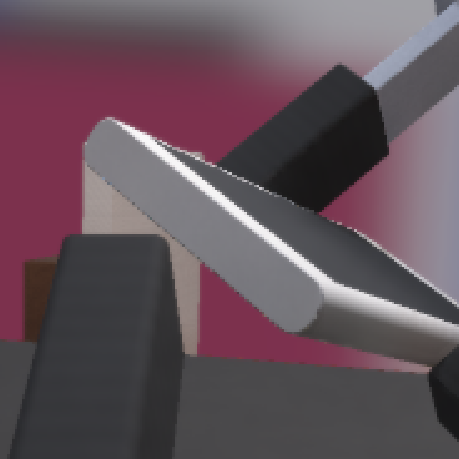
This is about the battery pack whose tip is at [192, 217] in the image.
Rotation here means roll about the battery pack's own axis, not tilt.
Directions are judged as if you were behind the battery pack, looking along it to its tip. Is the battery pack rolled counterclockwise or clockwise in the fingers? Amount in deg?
clockwise, 3.9°
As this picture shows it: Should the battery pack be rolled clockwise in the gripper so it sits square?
yes
